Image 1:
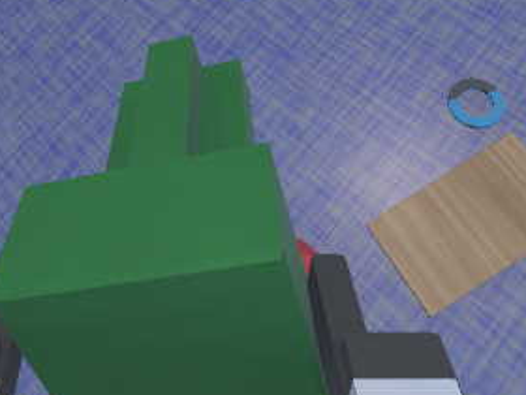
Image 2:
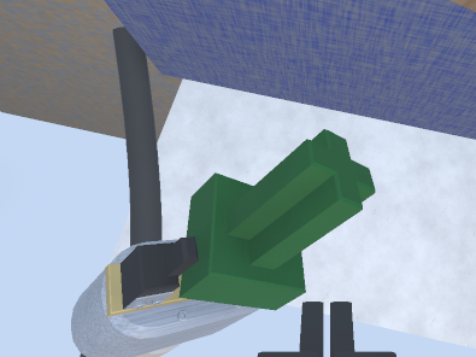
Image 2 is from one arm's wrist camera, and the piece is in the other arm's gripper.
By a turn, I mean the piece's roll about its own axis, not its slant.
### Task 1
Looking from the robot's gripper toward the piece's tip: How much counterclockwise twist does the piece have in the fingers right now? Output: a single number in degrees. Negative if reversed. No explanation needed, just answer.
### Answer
+16
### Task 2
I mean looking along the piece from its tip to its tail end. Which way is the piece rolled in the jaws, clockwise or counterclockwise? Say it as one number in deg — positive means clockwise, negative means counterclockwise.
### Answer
+16
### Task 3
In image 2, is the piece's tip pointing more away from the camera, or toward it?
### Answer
toward
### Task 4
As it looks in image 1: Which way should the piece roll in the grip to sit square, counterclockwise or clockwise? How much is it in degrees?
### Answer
clockwise, 16°
